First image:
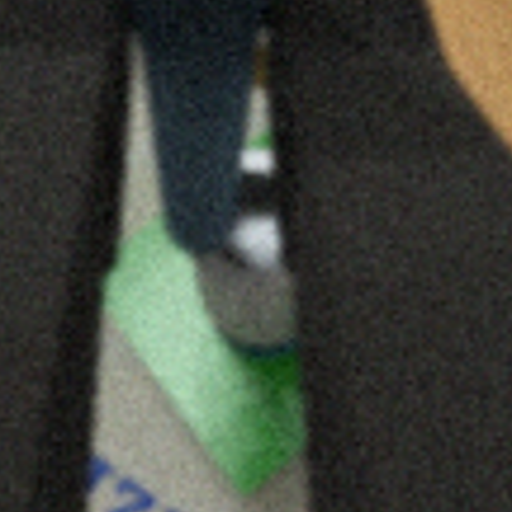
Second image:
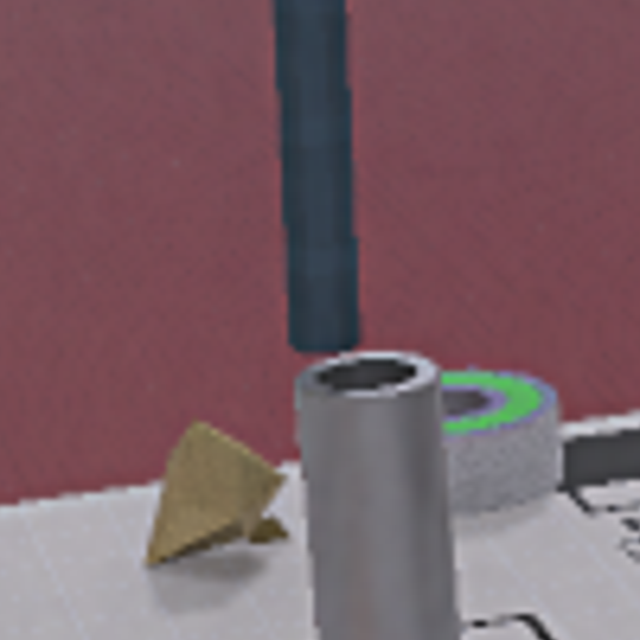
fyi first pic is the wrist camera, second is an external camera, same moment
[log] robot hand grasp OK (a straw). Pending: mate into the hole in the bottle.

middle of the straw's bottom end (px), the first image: (199, 218)
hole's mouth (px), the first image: (251, 219)
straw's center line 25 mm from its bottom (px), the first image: (199, 184)
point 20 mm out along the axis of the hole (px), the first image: (246, 193)
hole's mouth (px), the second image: (366, 374)
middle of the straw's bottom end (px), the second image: (325, 343)
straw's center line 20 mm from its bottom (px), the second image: (317, 176)
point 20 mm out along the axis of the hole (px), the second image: (352, 204)
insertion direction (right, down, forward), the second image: [0.10, 0.96, 0.24]
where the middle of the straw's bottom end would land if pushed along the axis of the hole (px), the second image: (327, 366)
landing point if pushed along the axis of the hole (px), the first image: (200, 222)
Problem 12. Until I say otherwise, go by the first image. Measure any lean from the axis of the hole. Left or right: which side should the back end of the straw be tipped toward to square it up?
Left
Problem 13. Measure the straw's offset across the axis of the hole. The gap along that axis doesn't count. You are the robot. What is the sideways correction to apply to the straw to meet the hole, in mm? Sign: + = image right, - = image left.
+5.9 mm
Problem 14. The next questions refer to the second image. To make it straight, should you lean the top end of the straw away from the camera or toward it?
away
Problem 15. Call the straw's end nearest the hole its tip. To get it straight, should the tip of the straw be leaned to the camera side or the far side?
Lean it 2.0° to the camera side.
